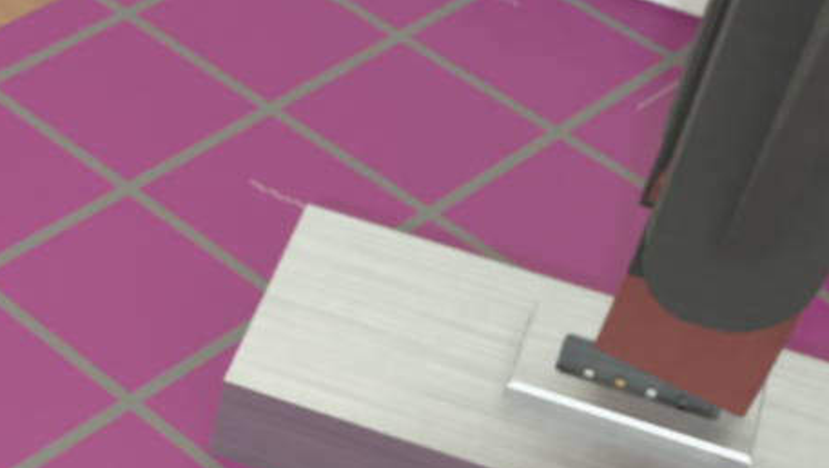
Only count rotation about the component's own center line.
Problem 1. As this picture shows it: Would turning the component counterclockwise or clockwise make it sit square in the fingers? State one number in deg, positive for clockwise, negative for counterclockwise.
-16
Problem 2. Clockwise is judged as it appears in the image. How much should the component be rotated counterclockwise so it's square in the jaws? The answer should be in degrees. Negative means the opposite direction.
16
